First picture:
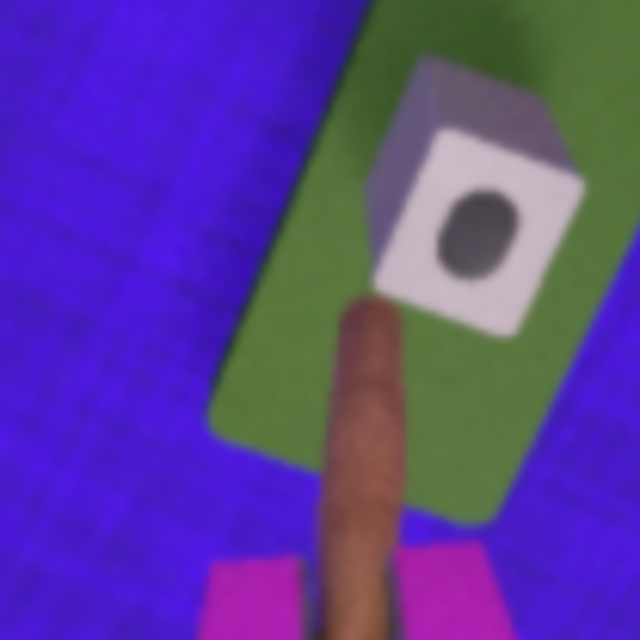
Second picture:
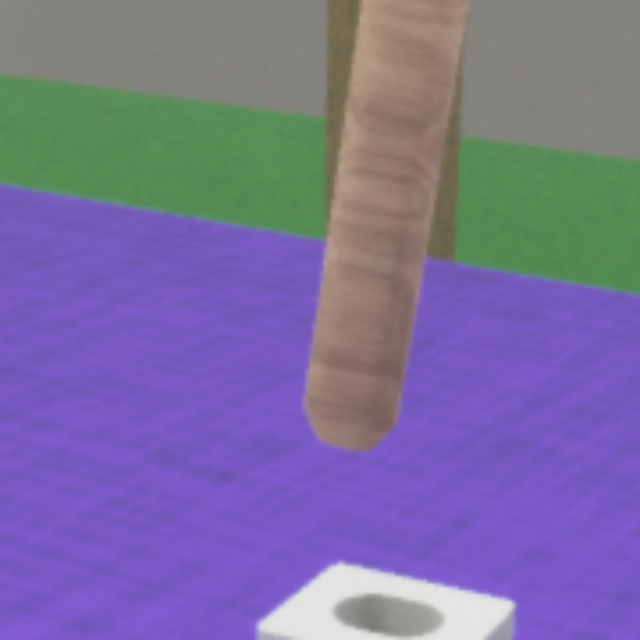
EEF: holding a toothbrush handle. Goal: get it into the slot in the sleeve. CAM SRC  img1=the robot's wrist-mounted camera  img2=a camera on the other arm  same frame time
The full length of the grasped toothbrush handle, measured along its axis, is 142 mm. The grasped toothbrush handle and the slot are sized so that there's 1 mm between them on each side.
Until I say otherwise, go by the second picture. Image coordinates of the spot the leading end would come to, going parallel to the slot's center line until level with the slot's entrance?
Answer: (344, 560)
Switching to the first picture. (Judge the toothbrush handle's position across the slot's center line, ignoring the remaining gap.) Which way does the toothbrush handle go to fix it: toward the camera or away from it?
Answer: Toward the camera, 4 mm.
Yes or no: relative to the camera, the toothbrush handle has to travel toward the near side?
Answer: Yes
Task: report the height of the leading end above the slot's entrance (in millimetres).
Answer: 17 mm
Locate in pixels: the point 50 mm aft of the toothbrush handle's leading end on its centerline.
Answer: (363, 462)
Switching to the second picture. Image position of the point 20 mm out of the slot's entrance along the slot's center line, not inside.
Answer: (392, 471)
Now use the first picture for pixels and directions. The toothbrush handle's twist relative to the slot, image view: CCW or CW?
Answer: CCW
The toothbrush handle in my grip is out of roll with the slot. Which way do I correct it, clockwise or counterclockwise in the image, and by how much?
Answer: Clockwise, by 13.7°.
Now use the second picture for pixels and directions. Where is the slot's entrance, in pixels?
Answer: (388, 615)
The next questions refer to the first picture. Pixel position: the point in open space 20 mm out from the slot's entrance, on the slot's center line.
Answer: (491, 289)
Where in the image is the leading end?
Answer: (370, 330)
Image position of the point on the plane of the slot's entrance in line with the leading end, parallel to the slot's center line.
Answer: (365, 281)
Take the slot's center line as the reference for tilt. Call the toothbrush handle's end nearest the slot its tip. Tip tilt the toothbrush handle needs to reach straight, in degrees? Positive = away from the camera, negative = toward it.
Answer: -8.1°
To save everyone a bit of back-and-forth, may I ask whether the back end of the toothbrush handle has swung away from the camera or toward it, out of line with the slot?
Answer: Toward
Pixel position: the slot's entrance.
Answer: (477, 235)
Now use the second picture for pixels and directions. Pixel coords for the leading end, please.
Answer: (345, 442)
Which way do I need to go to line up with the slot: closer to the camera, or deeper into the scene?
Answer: Closer to the camera.
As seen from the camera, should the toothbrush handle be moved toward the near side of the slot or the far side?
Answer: near
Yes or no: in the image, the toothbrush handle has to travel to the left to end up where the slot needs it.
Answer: No
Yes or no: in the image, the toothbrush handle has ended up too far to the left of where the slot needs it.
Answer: Yes
